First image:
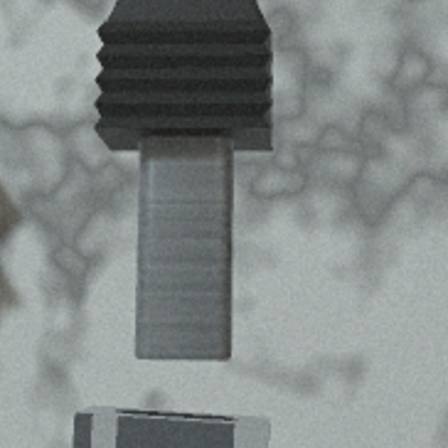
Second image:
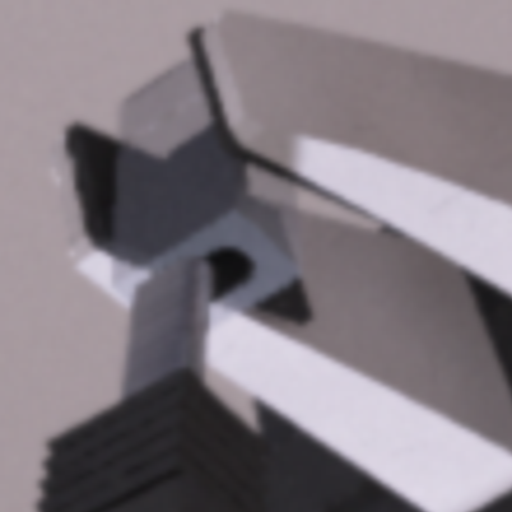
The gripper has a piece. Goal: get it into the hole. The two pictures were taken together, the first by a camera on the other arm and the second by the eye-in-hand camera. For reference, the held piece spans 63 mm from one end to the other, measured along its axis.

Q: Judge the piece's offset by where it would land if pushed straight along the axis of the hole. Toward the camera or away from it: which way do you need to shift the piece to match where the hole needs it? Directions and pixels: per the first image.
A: Toward
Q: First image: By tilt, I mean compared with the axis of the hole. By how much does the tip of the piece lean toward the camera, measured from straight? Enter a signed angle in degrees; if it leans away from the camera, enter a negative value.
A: 2.6°
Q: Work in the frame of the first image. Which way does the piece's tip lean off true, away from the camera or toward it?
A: Toward
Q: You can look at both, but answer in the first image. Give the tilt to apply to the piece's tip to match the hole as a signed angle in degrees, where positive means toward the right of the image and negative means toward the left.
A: -2.5°
